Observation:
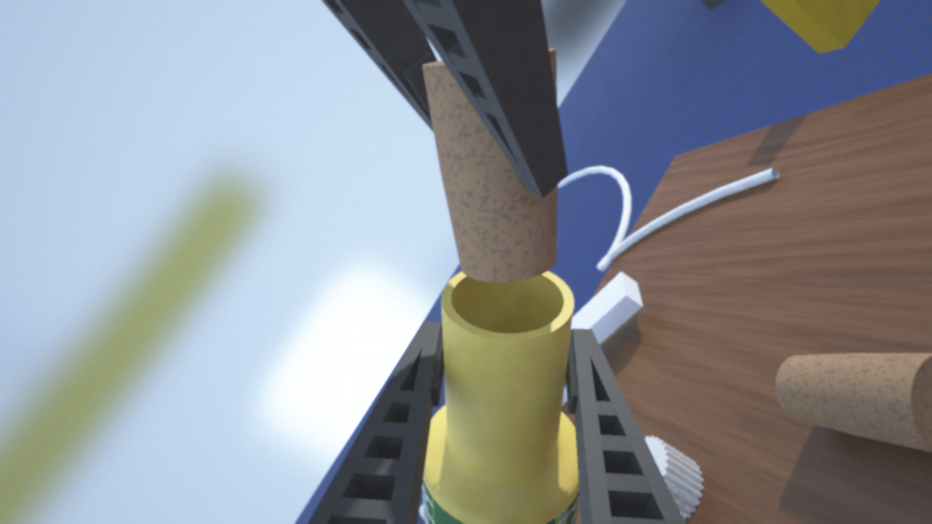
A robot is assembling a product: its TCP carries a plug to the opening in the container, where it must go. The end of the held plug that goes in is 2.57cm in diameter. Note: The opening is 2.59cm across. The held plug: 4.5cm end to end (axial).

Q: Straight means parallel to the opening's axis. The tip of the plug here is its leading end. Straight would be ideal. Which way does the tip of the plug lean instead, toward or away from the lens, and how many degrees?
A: Toward the lens, 10°
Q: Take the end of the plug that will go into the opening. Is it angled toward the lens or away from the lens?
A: Toward the lens
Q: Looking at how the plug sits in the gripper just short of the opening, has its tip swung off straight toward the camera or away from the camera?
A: Its tip has swung 10° toward the camera.
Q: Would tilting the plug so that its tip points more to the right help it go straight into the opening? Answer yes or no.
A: no
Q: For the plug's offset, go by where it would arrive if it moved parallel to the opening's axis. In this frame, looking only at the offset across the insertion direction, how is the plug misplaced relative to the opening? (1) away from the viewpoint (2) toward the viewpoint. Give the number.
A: 1
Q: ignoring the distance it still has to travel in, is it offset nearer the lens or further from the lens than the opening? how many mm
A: further from the lens, 6.1 mm
